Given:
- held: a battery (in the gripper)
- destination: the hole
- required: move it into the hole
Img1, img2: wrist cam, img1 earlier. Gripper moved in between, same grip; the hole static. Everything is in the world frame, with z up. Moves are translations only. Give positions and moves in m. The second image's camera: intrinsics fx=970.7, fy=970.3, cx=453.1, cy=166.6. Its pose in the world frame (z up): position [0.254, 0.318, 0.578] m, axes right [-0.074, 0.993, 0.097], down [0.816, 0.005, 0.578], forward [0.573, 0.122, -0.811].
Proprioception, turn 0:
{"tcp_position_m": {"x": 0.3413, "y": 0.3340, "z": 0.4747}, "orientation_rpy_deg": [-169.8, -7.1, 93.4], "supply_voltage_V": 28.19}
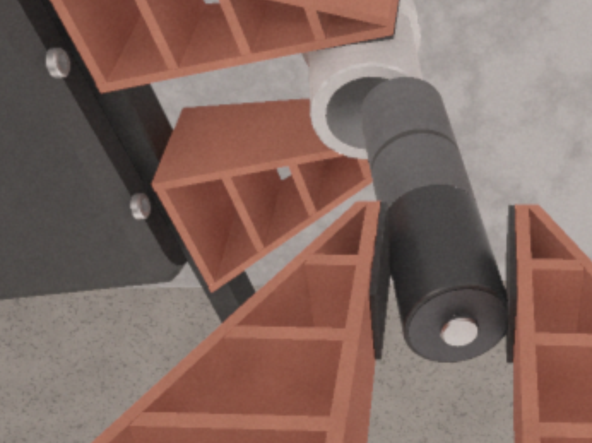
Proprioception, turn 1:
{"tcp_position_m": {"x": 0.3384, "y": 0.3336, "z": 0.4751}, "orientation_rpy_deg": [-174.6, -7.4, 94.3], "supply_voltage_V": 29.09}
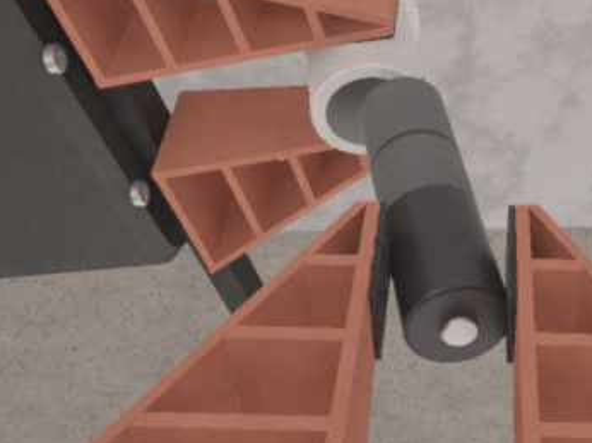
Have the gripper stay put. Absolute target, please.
{"x": 0.3384, "y": 0.3336, "z": 0.4751}
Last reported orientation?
[-174.6, -7.4, 94.3]
